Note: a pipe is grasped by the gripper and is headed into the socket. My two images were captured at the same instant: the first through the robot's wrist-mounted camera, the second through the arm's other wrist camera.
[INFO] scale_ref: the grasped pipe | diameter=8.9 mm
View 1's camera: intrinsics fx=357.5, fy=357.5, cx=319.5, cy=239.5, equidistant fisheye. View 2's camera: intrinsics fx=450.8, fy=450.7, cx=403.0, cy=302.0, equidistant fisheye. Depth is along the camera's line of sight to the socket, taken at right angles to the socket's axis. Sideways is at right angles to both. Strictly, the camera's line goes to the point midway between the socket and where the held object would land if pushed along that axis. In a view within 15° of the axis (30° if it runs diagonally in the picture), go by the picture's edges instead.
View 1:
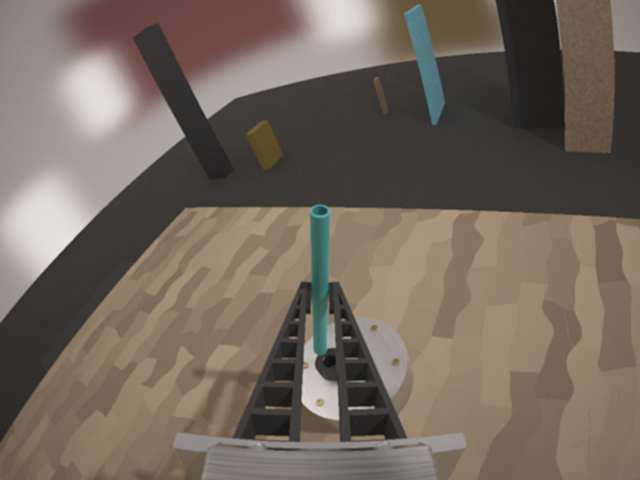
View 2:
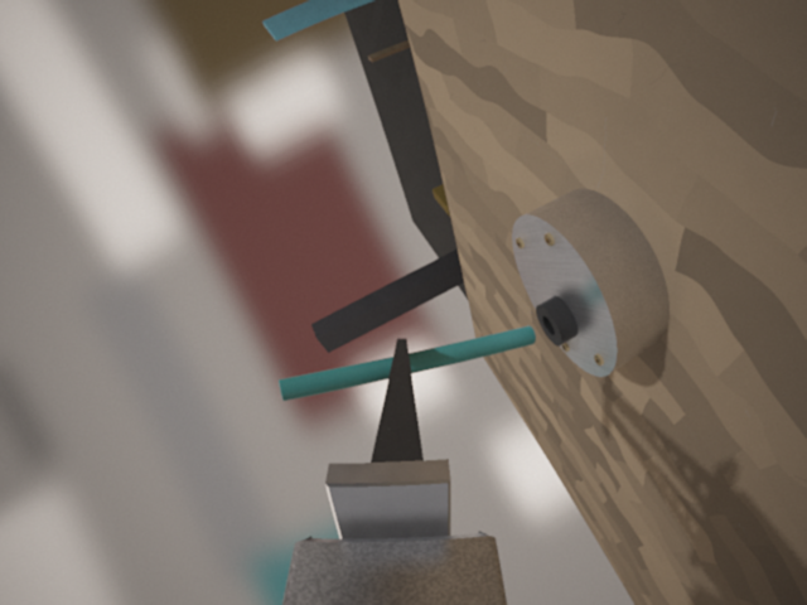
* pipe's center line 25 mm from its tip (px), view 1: (319, 328)
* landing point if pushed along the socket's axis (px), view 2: (544, 327)
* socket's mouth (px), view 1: (329, 361)
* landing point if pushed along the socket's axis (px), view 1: (323, 355)
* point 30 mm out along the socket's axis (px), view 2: (491, 358)
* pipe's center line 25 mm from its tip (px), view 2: (482, 346)
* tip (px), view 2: (530, 335)
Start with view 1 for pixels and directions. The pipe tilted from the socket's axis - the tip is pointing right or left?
left
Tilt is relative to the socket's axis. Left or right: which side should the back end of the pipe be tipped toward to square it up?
Left
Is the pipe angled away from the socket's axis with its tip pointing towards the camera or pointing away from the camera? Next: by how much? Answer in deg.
11° away
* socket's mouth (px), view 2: (548, 325)
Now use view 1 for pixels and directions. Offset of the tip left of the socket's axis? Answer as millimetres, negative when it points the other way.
1
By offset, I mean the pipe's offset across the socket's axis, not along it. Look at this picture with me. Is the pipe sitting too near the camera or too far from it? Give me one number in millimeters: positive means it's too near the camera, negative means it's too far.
-7 mm
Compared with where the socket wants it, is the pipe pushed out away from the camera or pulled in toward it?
Pushed out
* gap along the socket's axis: 8 mm
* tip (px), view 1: (319, 349)
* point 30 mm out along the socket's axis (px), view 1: (313, 336)
